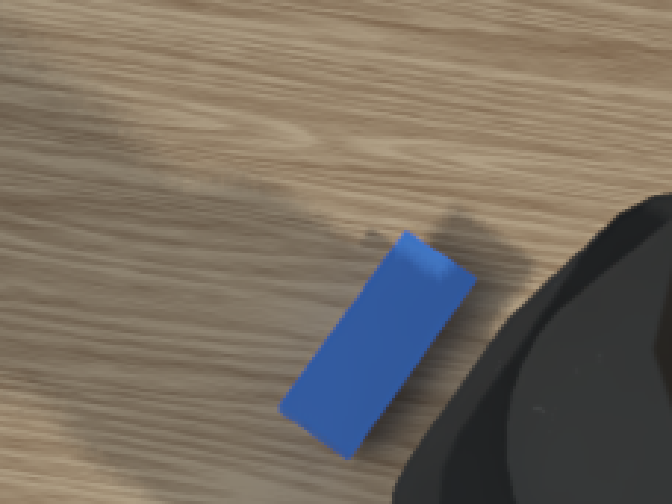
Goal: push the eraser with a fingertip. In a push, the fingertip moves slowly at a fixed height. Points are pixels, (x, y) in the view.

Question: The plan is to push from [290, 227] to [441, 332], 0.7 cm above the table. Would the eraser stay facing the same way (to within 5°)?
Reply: No.
